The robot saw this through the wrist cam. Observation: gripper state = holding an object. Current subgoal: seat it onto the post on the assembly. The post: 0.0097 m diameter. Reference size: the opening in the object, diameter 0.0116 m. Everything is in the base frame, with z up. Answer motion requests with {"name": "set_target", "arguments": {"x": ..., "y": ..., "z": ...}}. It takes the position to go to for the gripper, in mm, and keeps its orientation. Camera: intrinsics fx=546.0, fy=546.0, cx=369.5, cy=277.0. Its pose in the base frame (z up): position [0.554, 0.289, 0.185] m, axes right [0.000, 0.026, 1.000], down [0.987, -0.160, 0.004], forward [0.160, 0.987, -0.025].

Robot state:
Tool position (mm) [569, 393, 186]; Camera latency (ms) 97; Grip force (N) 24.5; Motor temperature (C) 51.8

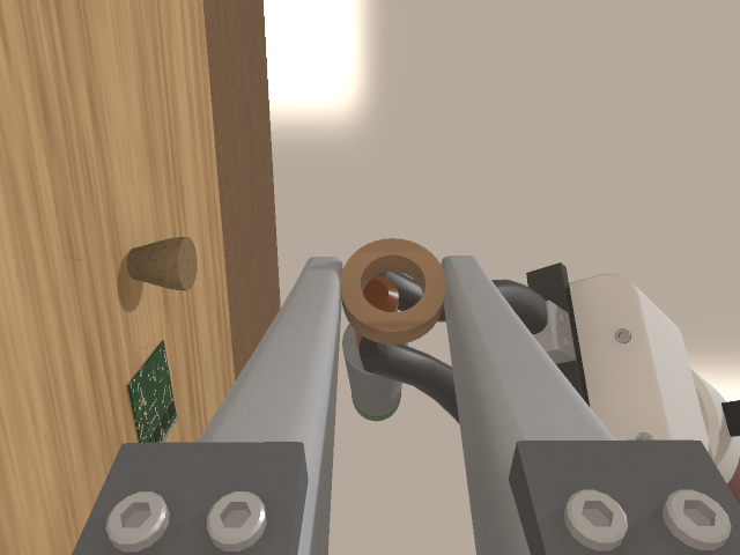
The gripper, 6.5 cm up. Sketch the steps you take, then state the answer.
Now at [569, 393, 186]
Move by [0, 0, 65]
x: 569 + 0 = 569
y: 393 + 0 = 393
z: 186 + 65 = 251
=> {"name": "set_target", "arguments": {"x": 569, "y": 393, "z": 251}}
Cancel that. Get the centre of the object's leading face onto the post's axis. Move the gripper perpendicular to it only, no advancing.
{"name": "set_target", "arguments": {"x": 567, "y": 394, "z": 182}}
